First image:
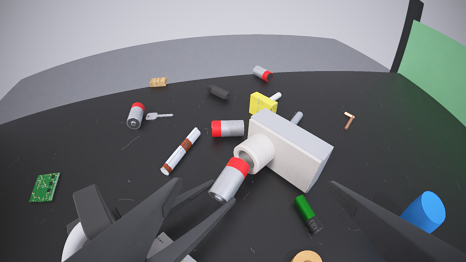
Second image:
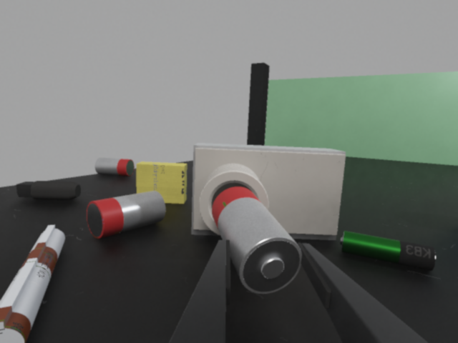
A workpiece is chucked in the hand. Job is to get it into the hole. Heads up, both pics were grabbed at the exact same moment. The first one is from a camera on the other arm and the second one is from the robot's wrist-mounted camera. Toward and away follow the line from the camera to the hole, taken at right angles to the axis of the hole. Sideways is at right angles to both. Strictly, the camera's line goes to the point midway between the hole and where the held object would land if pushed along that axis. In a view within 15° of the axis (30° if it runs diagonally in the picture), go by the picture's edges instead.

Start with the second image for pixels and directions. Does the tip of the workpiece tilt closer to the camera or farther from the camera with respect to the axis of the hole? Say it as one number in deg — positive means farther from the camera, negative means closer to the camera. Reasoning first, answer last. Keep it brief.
Tip at (234, 208)
50 mm back along its center line: (272, 266)
If it were straight, that would be at (238, 248)
The difference has a component of 24.8 px farther from the camera
At about 2.5 px/mm, that's 24.8 / 2.5 = 9.9 mm
Its tail end leans asin(9.9 / 50) = 11° that way, so its tip points closer to the camera
Final answer: -11
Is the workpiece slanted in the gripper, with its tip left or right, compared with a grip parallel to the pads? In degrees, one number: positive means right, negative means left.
-16
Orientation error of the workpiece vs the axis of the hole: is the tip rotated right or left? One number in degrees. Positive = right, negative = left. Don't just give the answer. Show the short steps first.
Tip at (234, 208)
50 mm back along its center line: (272, 266)
If it were straight, that would be at (238, 248)
The difference has a component of 32.6 px right
At about 2.67 px/mm, that's 32.6 / 2.67 = 12.2 mm
Its tail end leans asin(12.2 / 50) = 14° that way, so its tip points left
Final answer: -14
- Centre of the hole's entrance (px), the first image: (245, 160)
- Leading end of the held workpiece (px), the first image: (240, 164)
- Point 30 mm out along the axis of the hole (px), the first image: (227, 174)
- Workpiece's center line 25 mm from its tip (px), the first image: (229, 180)
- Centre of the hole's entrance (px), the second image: (233, 205)
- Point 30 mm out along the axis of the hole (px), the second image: (235, 223)
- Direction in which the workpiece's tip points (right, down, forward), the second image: [-0.27, -0.32, 0.91]
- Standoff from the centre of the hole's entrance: 9.1 mm
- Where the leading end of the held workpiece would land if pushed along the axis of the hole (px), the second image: (234, 203)
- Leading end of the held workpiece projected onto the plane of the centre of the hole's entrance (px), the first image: (245, 160)
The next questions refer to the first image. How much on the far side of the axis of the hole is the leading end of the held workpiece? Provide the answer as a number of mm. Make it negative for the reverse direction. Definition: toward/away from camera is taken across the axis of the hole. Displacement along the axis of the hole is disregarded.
-1.0
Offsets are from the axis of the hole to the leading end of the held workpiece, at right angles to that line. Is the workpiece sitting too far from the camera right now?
No
